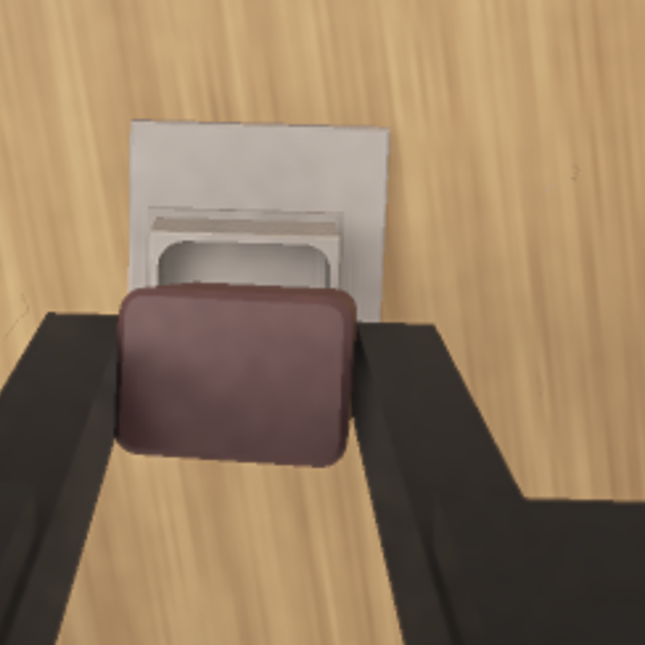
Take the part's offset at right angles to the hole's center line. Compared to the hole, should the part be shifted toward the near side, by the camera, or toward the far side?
Toward the far side, 3.2 mm.
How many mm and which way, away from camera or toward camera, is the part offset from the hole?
3.2 mm toward the camera.
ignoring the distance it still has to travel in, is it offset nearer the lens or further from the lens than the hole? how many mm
nearer the lens, 3.2 mm
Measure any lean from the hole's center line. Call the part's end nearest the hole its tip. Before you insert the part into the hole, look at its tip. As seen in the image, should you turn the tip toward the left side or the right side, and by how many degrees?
The left side, 7 degrees
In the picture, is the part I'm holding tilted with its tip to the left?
No
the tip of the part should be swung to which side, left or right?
left
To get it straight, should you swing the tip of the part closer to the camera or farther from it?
closer
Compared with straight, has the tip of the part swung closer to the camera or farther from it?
farther
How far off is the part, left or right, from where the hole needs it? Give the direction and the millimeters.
4.1 mm right
